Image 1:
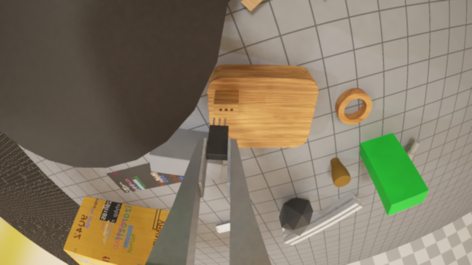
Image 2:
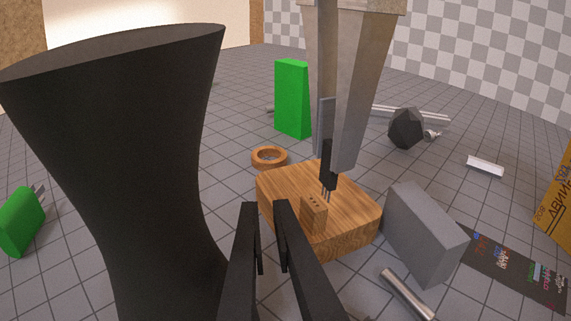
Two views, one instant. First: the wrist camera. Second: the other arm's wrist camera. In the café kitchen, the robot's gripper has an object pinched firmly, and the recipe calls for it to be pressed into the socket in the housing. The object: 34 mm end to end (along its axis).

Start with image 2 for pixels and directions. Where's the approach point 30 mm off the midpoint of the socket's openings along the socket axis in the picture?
(318, 155)

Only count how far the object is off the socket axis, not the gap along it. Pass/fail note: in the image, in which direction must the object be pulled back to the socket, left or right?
Left

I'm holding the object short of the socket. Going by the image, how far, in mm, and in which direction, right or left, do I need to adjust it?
5.9 mm, left

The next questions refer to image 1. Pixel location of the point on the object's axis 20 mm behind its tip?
(218, 139)

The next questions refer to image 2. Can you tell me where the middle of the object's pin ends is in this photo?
(325, 198)

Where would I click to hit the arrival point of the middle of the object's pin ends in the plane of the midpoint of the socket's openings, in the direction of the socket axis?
(324, 203)

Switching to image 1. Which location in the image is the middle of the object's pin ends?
(219, 118)

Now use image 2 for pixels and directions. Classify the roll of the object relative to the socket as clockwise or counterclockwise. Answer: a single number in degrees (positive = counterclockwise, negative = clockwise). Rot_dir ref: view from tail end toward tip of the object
-4

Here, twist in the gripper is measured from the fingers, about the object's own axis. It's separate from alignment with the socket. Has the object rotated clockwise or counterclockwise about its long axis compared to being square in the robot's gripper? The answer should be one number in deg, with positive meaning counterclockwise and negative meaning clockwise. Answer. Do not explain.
-4

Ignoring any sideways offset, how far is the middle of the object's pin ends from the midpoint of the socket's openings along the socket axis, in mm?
3.9 mm

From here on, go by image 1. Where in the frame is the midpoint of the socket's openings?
(226, 109)

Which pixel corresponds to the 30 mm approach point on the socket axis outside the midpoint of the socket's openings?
(224, 140)

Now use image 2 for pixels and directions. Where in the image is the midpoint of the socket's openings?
(314, 201)

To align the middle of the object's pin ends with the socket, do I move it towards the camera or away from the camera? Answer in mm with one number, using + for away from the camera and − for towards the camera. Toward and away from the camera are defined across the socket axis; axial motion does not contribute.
1.0

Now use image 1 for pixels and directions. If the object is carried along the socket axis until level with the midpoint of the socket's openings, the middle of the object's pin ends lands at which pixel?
(220, 115)

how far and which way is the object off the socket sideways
3.8 mm left

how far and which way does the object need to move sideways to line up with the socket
3.8 mm right
